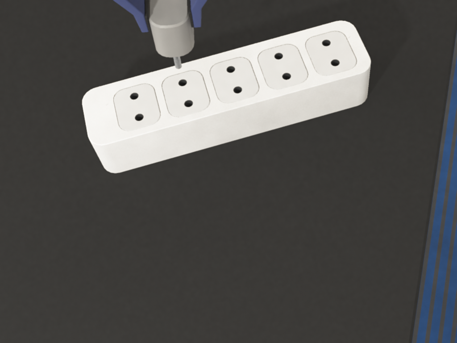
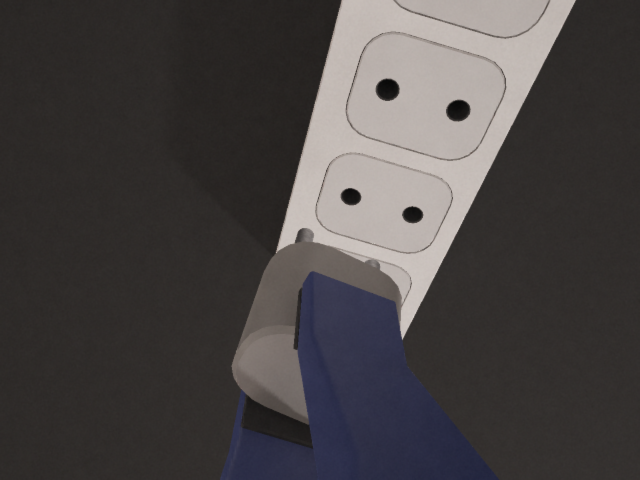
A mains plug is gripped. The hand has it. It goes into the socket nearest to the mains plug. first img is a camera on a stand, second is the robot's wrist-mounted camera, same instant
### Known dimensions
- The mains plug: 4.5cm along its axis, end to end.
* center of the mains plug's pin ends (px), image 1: (178, 56)
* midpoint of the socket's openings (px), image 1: (185, 93)
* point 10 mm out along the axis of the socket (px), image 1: (183, 84)
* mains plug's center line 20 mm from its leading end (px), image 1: (174, 35)
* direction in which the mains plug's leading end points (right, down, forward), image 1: [0.07, 0.52, 0.85]
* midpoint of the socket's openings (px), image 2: (381, 205)
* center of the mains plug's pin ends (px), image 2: (339, 249)
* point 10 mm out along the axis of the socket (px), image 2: (379, 226)
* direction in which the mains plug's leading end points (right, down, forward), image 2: [0.15, -0.58, 0.80]
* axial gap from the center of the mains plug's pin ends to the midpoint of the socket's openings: 27.3 mm
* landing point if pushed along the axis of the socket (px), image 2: (351, 190)
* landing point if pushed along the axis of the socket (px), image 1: (185, 81)

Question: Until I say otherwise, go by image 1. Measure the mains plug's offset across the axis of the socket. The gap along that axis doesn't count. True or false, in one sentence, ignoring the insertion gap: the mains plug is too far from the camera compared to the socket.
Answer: True, it is too far from the camera.

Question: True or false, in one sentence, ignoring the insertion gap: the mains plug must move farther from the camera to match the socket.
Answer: False, it must not move farther from the camera.

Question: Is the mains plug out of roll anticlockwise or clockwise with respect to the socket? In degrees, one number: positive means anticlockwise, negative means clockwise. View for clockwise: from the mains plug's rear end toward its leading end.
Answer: -11

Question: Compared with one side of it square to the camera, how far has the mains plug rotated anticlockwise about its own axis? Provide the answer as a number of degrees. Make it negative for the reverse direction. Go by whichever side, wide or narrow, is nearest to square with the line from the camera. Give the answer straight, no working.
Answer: -8

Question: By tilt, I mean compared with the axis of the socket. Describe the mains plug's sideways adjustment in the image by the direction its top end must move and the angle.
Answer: Left, 2°

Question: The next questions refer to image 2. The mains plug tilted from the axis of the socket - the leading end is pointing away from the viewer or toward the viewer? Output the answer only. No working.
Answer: away

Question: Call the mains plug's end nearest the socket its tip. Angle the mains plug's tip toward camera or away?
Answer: toward
